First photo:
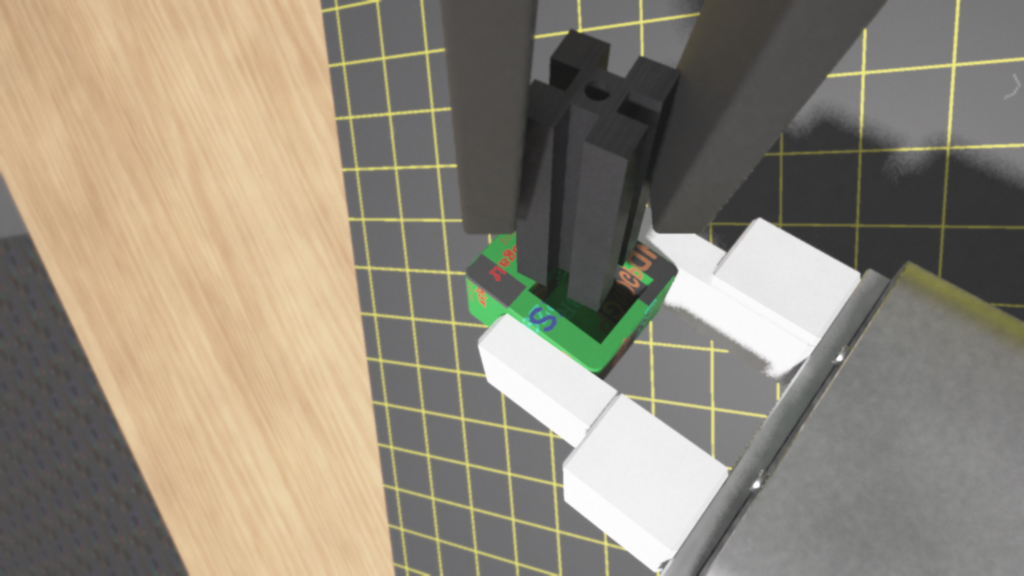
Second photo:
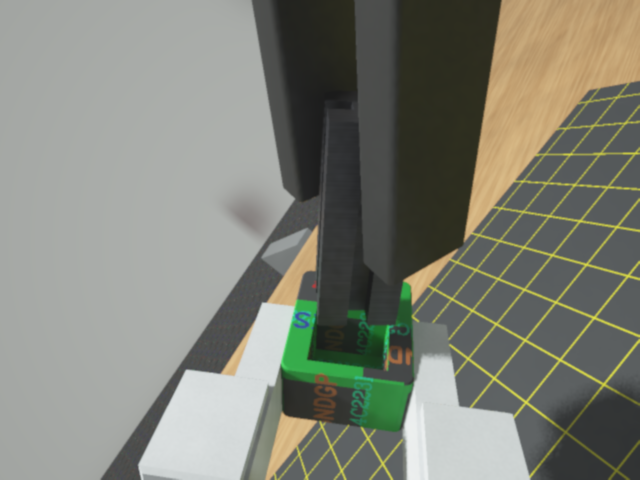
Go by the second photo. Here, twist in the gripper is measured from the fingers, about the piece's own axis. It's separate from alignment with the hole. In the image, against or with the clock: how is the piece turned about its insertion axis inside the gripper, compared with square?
with the clock
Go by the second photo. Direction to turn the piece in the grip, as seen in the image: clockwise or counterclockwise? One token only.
counterclockwise
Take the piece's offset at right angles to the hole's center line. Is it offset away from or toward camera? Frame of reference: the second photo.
Away
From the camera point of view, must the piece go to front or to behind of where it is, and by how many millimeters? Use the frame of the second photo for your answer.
To front, 4.8 mm
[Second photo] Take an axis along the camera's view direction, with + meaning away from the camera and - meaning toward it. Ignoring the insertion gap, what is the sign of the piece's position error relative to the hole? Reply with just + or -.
+
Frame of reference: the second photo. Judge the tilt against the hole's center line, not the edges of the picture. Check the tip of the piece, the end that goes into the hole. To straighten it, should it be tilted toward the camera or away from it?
Away from it
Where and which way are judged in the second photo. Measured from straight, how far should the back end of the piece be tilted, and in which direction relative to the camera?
3°, toward the camera
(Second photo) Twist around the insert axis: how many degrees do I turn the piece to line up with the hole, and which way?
10°, clockwise
